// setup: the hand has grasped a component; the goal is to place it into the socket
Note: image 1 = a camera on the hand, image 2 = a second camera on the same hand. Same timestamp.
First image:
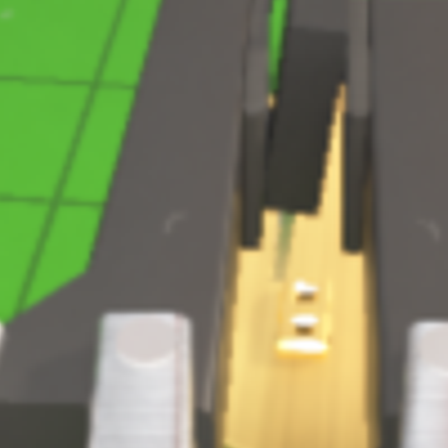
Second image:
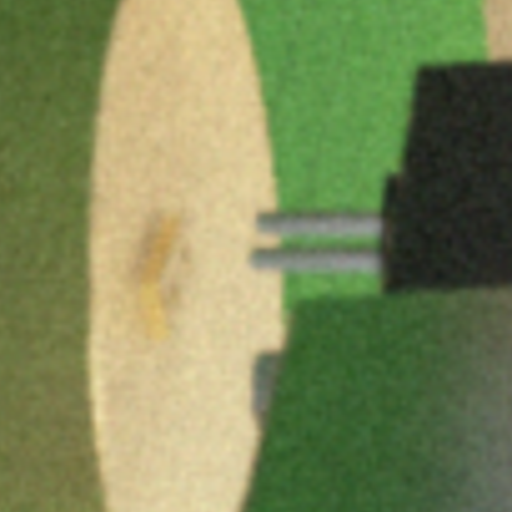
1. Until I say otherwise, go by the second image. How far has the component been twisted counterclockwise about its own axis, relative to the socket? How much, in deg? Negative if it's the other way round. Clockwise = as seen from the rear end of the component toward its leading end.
2

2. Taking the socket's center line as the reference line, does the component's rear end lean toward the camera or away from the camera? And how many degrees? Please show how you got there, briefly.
If it were straight, the component would be seen about 78° from end-on
It's seen about 84° from end-on
Its rear end leans 84 - 78 = 6° away from the camera, so its leading end points toward the camera
=> Away, 6°

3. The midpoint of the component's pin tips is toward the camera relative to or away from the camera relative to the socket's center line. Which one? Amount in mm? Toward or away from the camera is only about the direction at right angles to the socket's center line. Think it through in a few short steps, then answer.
The second image: leading end at [252, 240], socket at [181, 276]
The first image: leading end at [279, 262], socket at [304, 309]
Let g be the gap along the axis, d the offset away from the second image's camera, and s the offset downward in the second image
s ≈ -2.6 mm
In the second image it looks 6.0 mm out along the axis: 0.97 g + 0.25 d = 6.0
In the first image it looks -3.0 mm across the axis (right is positive): 0.59 d + 0.81 s = -3.0
Solving: g = 6.6 mm, d = -1.5 mm
=> Toward, 1.5 mm

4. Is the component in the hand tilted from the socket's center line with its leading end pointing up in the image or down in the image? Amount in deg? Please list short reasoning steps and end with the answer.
Leading end at [252, 240]
10 mm back along its center line: [371, 240]
If it were straight, that would be at [370, 234]
The difference has a component of 6.1 px down in the image
At about 12.0 px/mm, that's 6.1 / 12.0 = 0.5 mm
Its rear end leans asin(0.5 / 10) = 3° that way, so its leading end points up in the image
=> Up, 3°
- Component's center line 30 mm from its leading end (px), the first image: [314, 33]
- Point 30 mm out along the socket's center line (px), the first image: [311, 95]
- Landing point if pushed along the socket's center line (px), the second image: [175, 245]
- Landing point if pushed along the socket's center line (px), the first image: [278, 306]
